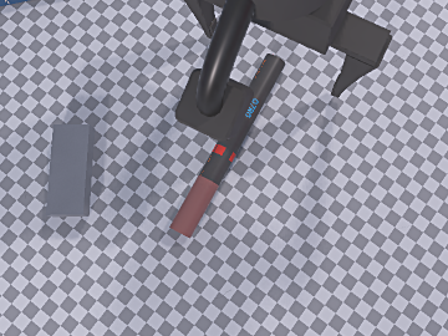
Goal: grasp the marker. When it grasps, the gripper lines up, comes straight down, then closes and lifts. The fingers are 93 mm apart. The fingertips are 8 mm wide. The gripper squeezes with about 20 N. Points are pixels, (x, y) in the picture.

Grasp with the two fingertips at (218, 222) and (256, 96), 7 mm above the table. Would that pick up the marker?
No.
